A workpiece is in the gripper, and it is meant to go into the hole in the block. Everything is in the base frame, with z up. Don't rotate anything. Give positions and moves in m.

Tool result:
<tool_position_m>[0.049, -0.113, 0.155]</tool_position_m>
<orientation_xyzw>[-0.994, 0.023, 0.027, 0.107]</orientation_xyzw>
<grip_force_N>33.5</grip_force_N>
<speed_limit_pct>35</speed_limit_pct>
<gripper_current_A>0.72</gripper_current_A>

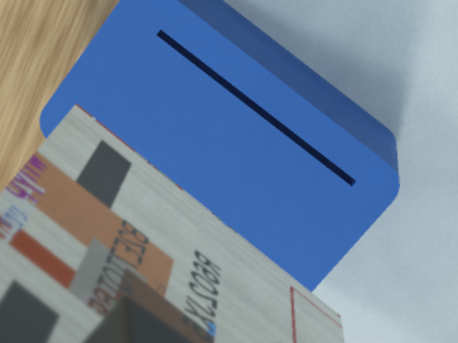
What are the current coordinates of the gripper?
[0.049, -0.113, 0.155]
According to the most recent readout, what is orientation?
[-0.994, 0.023, 0.027, 0.107]
